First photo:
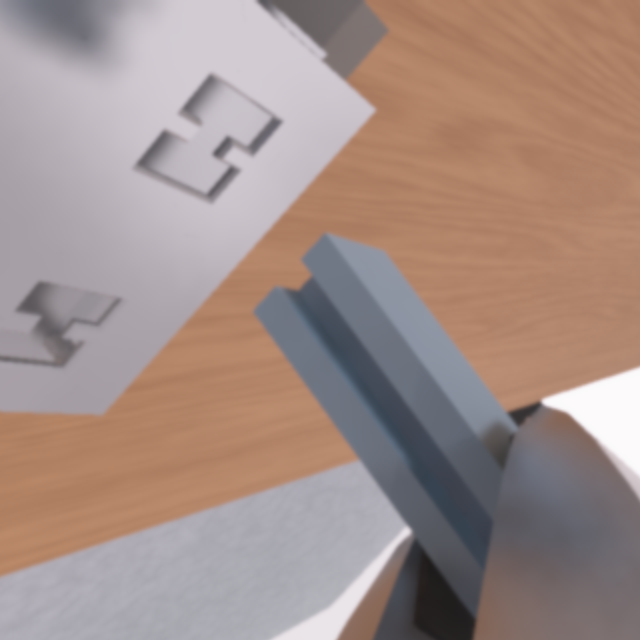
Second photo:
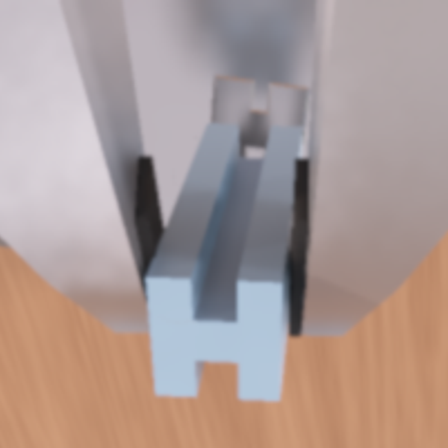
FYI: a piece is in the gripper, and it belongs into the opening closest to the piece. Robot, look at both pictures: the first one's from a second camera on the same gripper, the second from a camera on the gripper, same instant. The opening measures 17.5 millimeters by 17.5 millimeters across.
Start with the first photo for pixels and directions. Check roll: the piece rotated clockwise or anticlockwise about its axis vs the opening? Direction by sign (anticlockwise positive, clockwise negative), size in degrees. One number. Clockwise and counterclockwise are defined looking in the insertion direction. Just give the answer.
6
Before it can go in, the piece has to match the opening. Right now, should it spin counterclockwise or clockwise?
clockwise
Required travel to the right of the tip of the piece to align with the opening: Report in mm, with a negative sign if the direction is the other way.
0.7
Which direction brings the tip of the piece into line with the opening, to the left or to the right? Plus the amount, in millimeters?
Right, 0.7 mm
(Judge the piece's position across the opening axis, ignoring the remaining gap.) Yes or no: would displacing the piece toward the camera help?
No
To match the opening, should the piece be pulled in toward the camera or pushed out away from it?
Pushed out
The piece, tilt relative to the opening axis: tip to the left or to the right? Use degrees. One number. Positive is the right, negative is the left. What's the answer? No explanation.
4
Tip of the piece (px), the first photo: (320, 279)
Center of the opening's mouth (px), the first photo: (211, 143)
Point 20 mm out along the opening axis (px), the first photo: (289, 235)
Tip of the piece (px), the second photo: (255, 174)
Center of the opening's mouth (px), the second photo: (257, 131)
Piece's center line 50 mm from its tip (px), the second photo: (224, 305)
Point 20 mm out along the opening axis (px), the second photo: (255, 166)
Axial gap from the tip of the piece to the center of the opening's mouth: 29.7 mm
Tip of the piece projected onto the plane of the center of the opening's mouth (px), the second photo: (257, 120)
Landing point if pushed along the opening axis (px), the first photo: (202, 139)
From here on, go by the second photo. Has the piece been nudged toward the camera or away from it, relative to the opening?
Toward it
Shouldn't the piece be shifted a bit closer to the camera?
No
